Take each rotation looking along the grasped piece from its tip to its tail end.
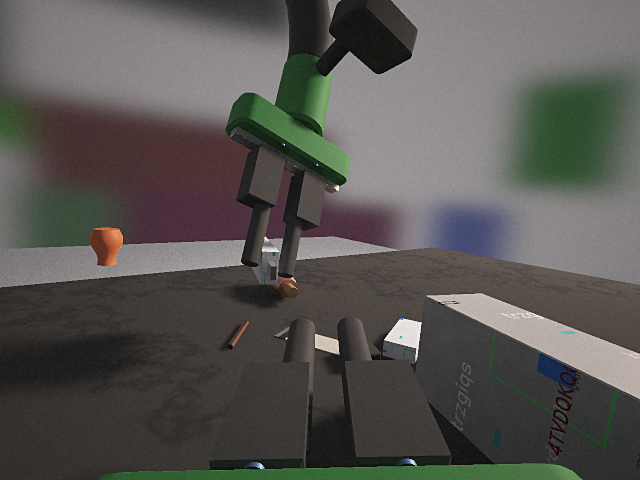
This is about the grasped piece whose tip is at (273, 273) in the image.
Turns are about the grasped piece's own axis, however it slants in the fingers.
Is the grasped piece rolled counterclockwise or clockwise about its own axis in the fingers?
Counterclockwise
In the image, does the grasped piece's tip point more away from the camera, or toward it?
Toward
